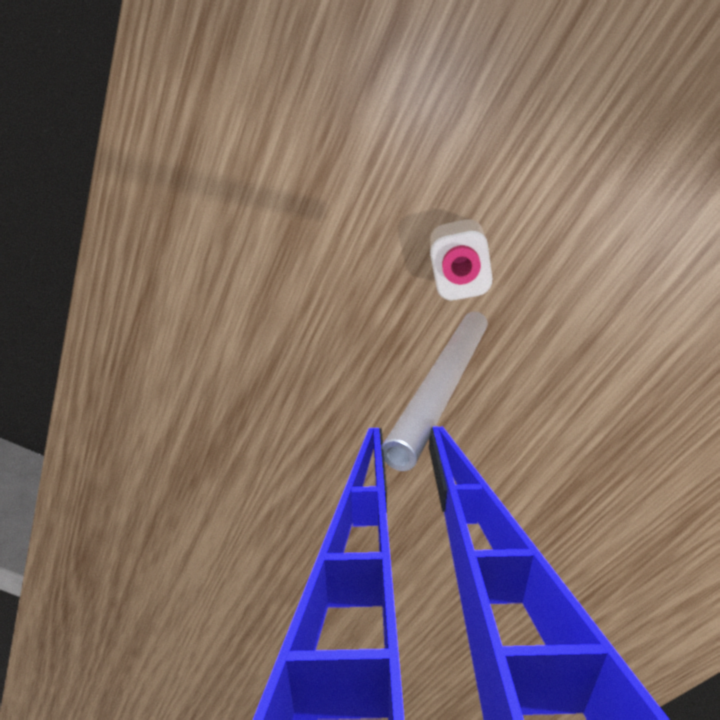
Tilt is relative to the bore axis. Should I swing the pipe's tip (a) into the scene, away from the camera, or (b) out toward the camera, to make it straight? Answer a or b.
b
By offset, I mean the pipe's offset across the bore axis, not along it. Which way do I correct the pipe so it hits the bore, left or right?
left
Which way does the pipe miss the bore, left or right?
right
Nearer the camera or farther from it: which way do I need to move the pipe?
Nearer the camera.
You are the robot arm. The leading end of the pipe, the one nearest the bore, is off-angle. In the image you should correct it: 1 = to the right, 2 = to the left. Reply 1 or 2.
2
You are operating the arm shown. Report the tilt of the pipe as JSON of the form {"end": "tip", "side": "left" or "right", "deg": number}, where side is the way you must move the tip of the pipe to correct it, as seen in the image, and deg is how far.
{"end": "tip", "side": "left", "deg": 16.1}
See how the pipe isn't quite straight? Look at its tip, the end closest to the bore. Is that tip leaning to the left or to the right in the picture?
Right
